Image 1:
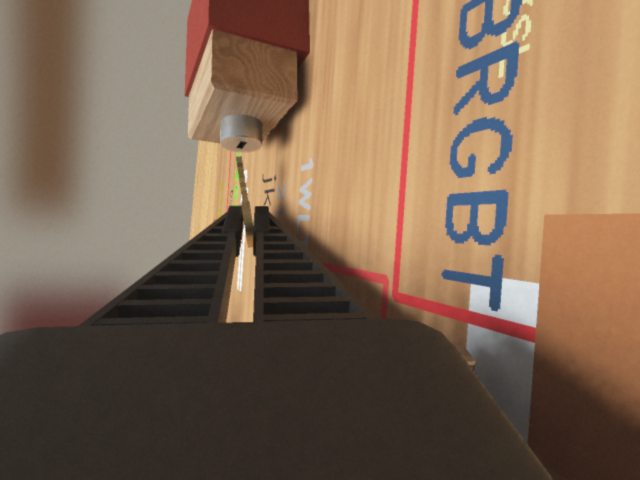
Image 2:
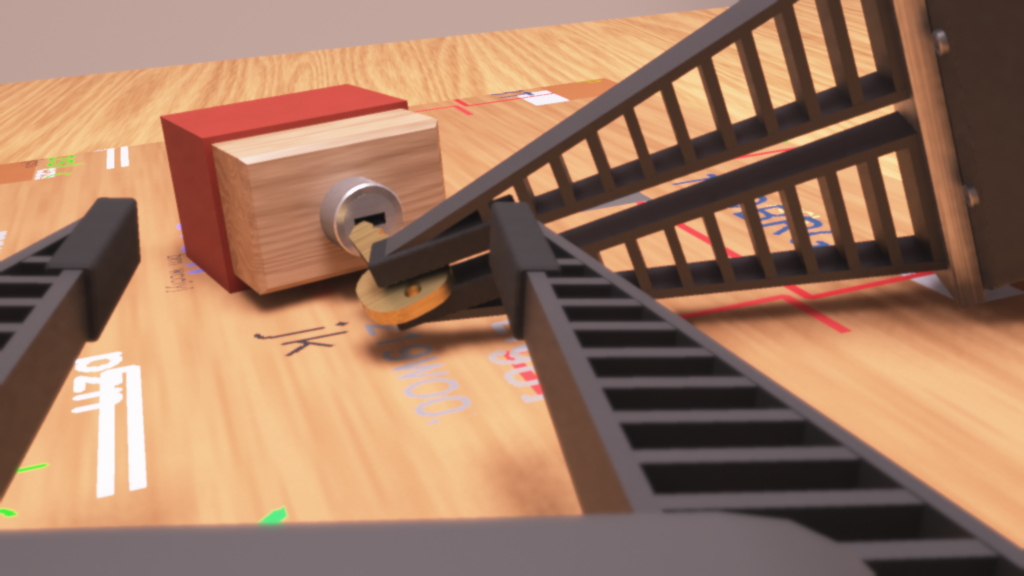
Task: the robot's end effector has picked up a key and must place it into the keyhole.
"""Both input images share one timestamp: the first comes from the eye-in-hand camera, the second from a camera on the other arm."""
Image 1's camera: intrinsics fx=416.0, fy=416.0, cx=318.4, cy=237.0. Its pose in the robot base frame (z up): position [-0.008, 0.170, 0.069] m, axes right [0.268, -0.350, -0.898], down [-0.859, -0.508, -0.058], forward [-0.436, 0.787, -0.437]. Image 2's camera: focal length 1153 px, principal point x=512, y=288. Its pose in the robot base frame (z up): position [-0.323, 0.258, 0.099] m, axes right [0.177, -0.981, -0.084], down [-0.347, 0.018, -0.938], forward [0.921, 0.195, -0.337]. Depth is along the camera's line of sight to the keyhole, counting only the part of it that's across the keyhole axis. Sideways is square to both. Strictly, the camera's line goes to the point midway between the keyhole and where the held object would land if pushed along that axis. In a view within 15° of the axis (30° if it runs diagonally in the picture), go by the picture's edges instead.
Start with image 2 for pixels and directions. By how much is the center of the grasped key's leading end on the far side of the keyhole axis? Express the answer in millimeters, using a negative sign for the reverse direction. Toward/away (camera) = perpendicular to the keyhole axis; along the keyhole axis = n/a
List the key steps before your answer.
Image 2: tip at x=361, y=227, keyhole at x=370, y=221
Image 1: tip at x=238, y=157, keyhole at x=241, y=145
Let g be the gap along the axis, d the offset away from image 2's camera, and s the offset downward in image 2
s ≈ 2.4 mm
In image 2 it looks -1.1 mm out along the axis: 0.44 g + 0.9 d - 0.01 s = -1.1
In image 1 it looks 5.3 mm out along the axis: 0.92 g - 0.23 d + 0.31 s = 5.3
Solving: g = 4.1 mm, d = -3.2 mm
Final answer: -3.2
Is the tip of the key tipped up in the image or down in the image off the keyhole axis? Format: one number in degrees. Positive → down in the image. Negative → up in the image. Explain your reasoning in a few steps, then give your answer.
Tip at x=361, y=227
30 mm back along its center line: x=404, y=283
If it were straight, that would be at x=415, y=256
The difference has a component of 28.8 px down in the image
At about 4.52 px/mm, that's 28.8 / 4.52 = 6.4 mm
Its rear end leans asin(6.4 / 30) = 12° that way, so its tip points up in the image
Final answer: -12
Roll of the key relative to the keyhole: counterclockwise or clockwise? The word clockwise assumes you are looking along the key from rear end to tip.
Counterclockwise
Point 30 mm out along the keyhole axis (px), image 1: x=240, y=210
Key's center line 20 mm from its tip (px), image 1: x=245, y=200
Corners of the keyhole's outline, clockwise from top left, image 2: x=353, y=218, x=384, y=211, x=386, y=223, x=355, y=230
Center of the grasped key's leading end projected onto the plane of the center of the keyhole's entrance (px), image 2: x=354, y=224
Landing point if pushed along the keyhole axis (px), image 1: x=238, y=148
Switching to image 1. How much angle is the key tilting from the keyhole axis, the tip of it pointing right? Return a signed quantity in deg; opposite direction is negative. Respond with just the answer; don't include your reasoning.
-9
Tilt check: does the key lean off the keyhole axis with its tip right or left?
Left
